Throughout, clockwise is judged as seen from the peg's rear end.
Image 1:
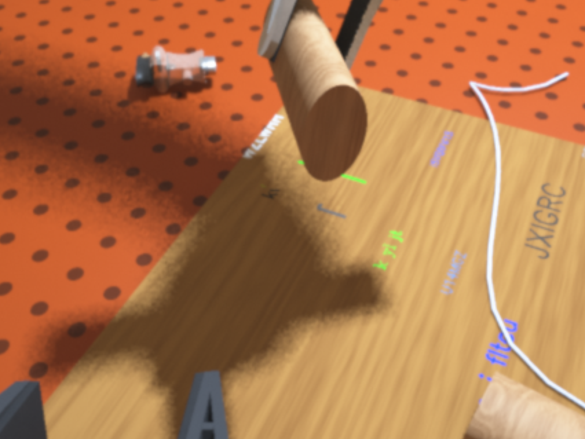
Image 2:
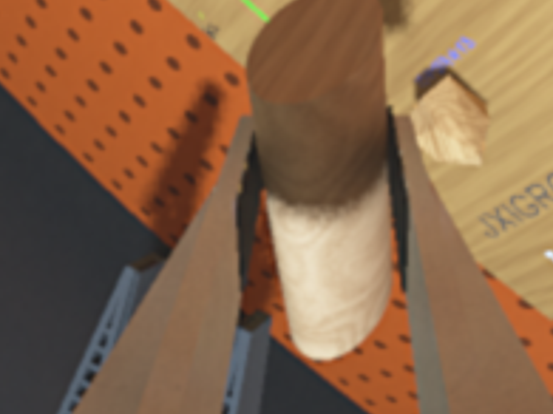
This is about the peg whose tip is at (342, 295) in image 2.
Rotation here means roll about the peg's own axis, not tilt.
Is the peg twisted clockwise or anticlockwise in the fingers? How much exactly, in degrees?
21° clockwise

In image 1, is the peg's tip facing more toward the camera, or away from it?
Toward
